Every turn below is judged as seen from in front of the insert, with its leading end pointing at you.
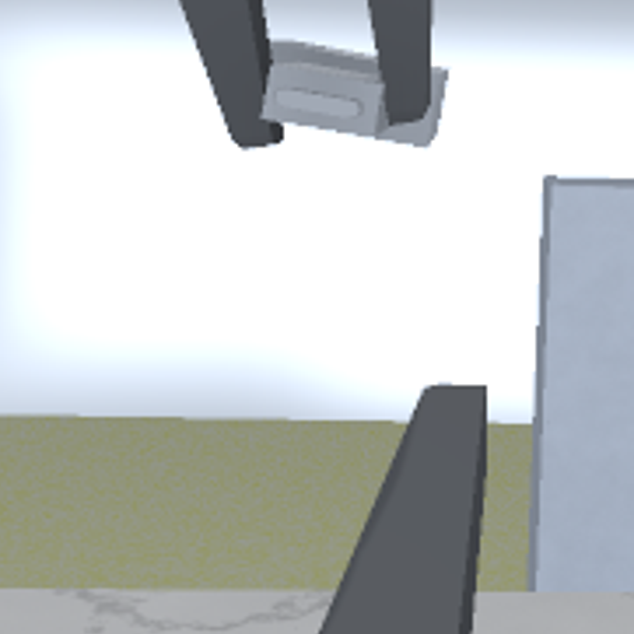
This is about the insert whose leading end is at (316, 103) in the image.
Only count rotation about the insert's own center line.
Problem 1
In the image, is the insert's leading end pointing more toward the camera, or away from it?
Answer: Toward

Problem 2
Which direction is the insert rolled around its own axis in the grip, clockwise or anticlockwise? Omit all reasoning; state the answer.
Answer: Clockwise
